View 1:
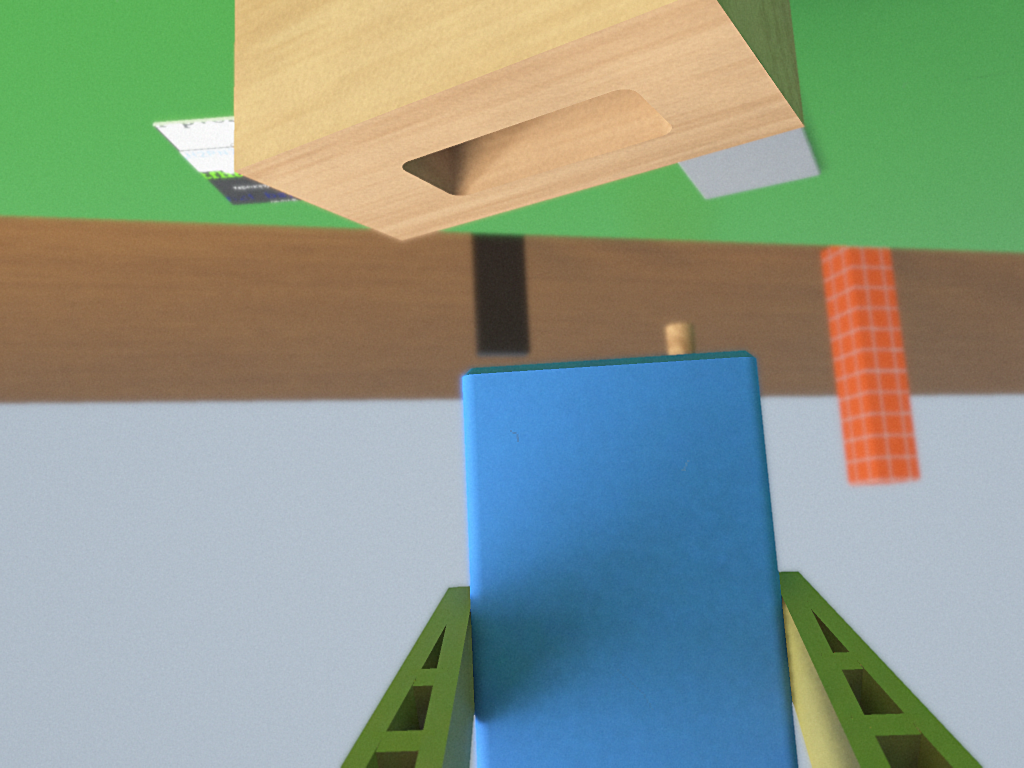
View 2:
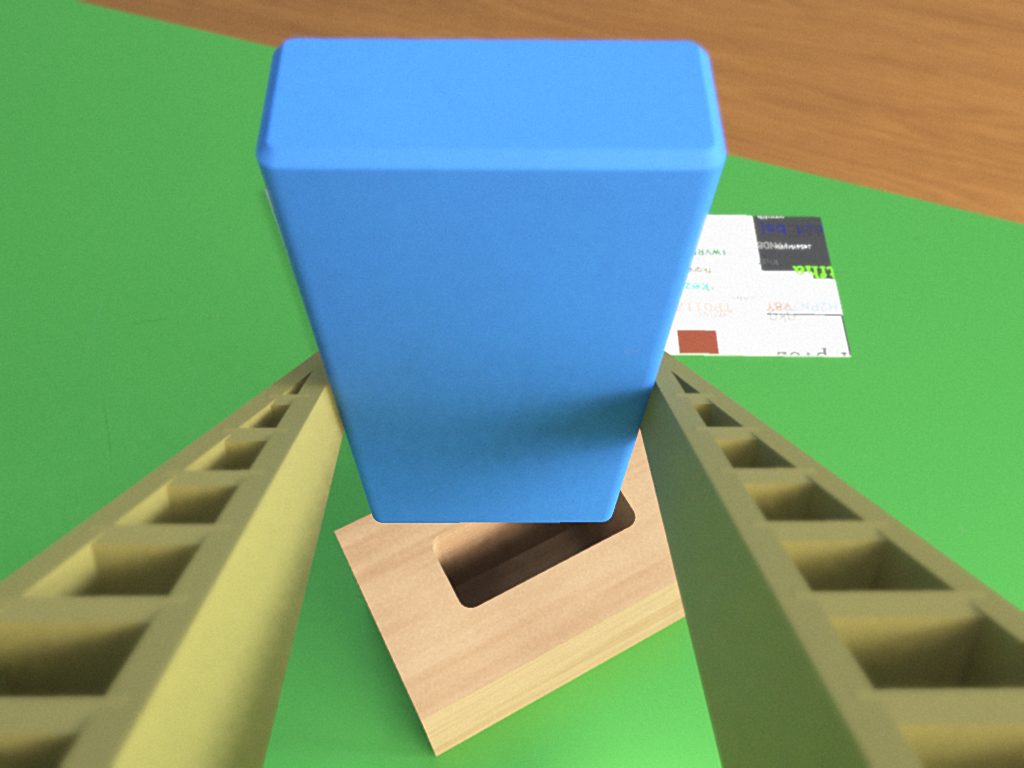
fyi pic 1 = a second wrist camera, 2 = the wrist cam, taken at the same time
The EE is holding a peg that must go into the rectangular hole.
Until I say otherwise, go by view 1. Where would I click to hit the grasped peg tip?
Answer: (605, 368)
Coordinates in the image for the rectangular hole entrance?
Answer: (532, 148)
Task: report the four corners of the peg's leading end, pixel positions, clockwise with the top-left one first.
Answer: (469, 367), (748, 349), (731, 369), (480, 385)
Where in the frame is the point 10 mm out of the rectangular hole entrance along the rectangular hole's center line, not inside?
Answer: (536, 209)
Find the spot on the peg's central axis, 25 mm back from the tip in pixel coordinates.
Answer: (618, 545)
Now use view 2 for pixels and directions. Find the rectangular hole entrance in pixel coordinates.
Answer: (534, 530)
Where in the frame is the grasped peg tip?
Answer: (492, 480)
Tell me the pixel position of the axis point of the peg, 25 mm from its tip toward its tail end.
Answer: (492, 412)
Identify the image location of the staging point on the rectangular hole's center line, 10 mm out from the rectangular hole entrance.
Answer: (536, 513)
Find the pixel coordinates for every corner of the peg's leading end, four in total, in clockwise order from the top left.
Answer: (384, 445), (600, 444), (605, 517), (379, 518)
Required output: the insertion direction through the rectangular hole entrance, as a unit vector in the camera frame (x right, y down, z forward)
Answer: [-0.02, 0.50, 0.87]
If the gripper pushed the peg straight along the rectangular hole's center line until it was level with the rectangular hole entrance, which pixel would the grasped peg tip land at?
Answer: (492, 552)
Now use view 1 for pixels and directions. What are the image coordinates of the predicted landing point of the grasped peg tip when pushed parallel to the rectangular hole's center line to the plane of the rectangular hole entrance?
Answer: (589, 130)
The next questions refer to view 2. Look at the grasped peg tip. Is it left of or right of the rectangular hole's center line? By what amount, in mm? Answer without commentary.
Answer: 8.5 mm left
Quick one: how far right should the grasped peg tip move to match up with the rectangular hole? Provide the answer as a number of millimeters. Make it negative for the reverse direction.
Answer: 8.5
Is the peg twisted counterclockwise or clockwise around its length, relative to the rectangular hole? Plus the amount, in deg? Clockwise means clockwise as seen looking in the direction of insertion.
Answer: 28° clockwise
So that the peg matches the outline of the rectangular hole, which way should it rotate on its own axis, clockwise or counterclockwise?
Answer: Counterclockwise
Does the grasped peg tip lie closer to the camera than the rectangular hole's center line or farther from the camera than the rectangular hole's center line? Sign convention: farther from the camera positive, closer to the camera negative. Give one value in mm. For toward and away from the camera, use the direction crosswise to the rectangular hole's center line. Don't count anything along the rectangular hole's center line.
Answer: -5.2
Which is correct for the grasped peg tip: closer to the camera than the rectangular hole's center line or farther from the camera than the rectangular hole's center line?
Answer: Closer
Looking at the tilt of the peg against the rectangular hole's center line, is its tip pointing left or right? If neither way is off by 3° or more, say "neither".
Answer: neither
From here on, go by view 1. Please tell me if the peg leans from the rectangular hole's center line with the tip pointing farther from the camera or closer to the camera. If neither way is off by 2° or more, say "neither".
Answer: neither
